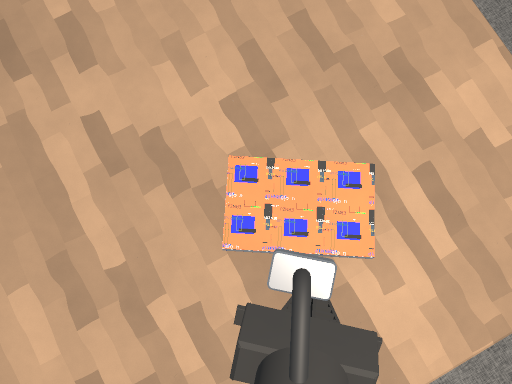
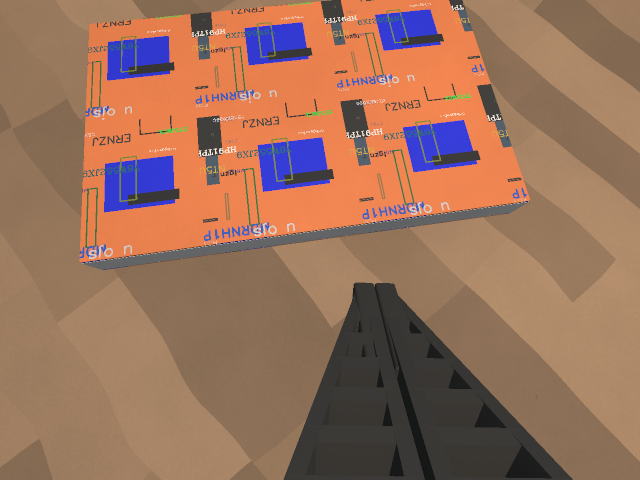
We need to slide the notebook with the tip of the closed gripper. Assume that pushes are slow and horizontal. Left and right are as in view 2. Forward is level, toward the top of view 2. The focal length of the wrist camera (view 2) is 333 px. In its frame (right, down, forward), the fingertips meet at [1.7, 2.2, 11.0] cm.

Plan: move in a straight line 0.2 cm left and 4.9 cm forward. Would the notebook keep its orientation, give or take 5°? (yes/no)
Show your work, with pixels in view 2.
The push goes from [371, 305] to [359, 169].
In view 2, it goes mostly up.
The center of mass is at [295, 117].
The push's line passes right of the center of mass.
Pushing up, right of the center of mass, turns it counterclockwise.
Answer: no
